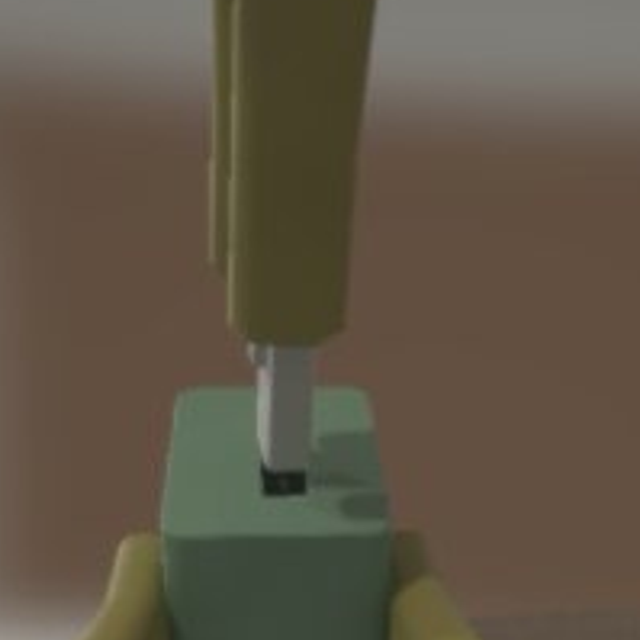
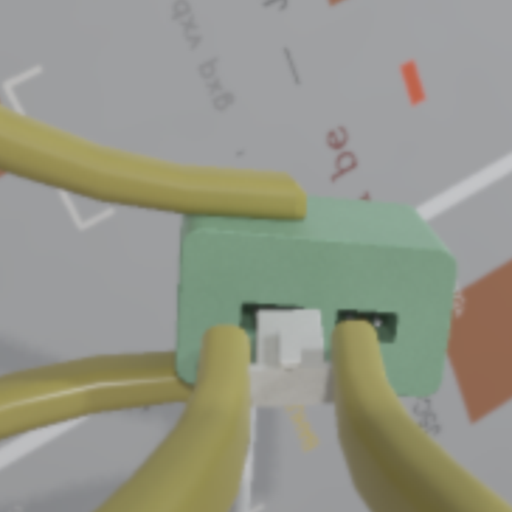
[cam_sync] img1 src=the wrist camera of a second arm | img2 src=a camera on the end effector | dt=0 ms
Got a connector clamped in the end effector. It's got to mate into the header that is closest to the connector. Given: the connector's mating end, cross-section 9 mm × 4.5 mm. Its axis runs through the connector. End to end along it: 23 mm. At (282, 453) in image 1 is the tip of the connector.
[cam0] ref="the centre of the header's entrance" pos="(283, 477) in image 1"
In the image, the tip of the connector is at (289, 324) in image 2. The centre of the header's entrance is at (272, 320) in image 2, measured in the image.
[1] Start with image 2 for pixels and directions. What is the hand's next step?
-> Tilt the connector's back end 4.1 degrees right and 2.5 degrees toward the camera, pivoting on its tip. Roll it 7.3 degrees clockwise, as seen from its back end. Move the connector 2.2 mm left and 0.6 mm toward the camera. Then slide it straight in.
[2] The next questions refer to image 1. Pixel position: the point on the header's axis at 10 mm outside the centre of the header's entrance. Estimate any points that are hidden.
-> (281, 389)
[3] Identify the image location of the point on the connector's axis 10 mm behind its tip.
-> (286, 366)
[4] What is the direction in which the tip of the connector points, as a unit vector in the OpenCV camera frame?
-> [-0.11, 0.81, 0.58]
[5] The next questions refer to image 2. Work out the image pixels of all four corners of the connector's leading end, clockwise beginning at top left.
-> (256, 310), (319, 308), (320, 337), (258, 339)
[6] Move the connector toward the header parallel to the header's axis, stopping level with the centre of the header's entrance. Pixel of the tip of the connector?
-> (288, 320)
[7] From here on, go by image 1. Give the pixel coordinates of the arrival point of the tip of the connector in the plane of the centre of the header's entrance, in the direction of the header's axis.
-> (282, 468)
